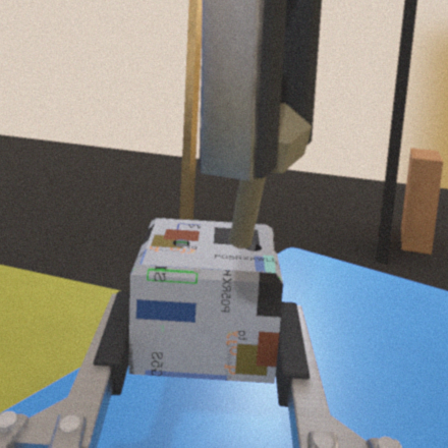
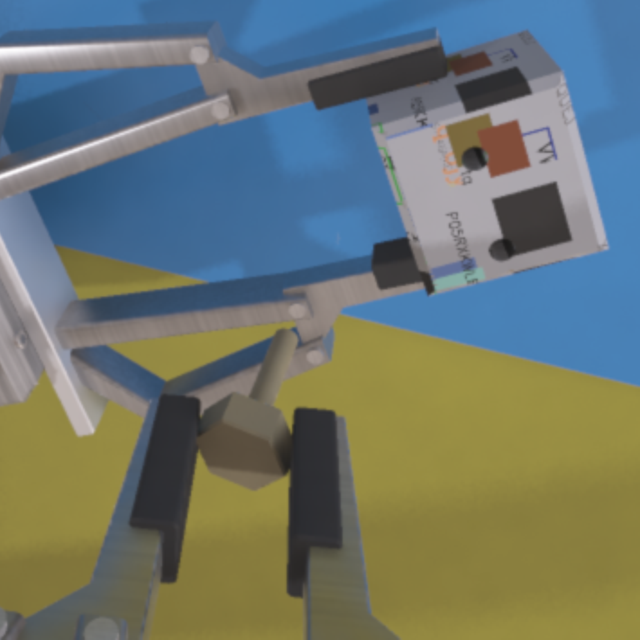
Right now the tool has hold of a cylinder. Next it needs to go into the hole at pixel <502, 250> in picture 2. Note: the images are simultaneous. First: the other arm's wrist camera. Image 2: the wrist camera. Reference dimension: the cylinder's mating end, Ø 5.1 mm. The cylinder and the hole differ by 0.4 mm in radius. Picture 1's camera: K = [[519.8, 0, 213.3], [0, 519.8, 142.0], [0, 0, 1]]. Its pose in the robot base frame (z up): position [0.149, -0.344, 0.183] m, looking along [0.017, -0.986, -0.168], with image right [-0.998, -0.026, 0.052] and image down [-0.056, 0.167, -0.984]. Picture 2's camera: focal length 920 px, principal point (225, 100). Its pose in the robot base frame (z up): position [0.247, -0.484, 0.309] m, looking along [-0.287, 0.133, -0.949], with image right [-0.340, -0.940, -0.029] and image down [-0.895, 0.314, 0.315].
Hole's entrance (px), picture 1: (253, 247)
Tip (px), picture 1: (239, 243)
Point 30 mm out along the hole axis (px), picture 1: (260, 157)
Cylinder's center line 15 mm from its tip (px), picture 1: (250, 189)
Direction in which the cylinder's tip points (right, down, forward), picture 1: [-0.12, 0.85, 0.51]
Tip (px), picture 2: (287, 335)
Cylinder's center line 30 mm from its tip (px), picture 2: (242, 448)
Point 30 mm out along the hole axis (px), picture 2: (533, 325)
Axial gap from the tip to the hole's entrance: 22.3 mm
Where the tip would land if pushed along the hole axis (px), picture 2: (289, 280)
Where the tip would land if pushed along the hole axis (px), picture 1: (233, 332)
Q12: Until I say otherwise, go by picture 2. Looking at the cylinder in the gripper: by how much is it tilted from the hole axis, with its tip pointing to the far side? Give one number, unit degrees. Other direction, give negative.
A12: -7.3
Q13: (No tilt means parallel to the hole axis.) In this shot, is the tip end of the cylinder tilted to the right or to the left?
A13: It's tilted to the right.
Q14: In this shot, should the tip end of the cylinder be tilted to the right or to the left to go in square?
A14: It should be tilted to the left.
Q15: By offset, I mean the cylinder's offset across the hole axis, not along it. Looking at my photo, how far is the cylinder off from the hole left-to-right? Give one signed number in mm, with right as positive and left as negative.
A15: -48.4 mm
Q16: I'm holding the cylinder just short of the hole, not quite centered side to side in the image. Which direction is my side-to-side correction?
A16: Rightward.
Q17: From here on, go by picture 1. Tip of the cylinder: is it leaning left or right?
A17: Left.
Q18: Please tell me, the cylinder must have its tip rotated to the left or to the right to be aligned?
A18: To the right.
